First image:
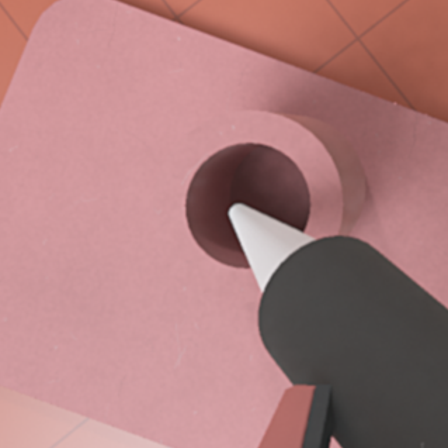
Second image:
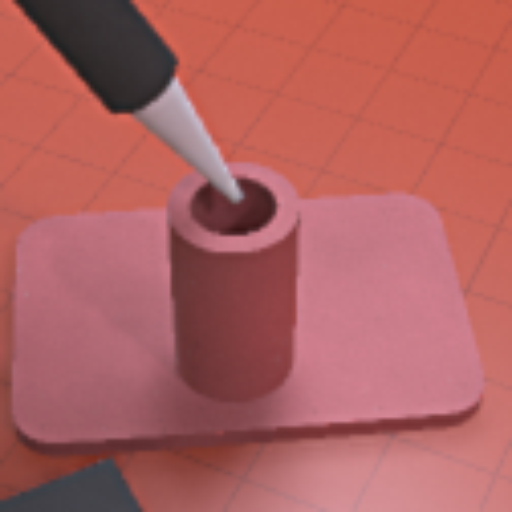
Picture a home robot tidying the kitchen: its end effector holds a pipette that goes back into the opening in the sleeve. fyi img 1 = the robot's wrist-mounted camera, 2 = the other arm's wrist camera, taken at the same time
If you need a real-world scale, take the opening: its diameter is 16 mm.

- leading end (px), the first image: (238, 212)
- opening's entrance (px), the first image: (248, 205)
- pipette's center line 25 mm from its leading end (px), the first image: (308, 285)
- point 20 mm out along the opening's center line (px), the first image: (215, 217)
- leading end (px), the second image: (237, 198)
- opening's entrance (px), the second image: (233, 205)
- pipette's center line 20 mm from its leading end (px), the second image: (175, 124)
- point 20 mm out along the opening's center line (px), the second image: (232, 120)
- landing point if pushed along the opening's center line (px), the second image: (237, 200)
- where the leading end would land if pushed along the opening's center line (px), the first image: (239, 211)

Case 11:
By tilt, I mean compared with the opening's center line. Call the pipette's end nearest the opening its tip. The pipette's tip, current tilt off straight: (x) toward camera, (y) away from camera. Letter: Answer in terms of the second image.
x

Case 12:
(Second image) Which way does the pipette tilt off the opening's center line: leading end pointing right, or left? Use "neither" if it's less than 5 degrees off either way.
right

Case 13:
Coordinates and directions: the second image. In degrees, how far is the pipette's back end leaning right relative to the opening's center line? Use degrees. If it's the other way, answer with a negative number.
-32

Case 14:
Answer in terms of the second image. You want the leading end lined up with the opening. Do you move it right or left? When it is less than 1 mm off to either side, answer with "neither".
neither

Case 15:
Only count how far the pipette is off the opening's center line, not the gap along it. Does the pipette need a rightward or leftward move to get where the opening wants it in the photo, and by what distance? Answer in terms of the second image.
Leftward, 0.7 mm

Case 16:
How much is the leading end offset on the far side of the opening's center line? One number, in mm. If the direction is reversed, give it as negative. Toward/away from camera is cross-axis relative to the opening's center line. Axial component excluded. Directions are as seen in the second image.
1.2

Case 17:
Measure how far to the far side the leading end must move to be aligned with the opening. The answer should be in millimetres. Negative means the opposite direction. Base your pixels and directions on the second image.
-1.2

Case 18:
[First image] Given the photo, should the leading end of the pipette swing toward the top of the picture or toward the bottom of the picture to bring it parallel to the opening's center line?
down
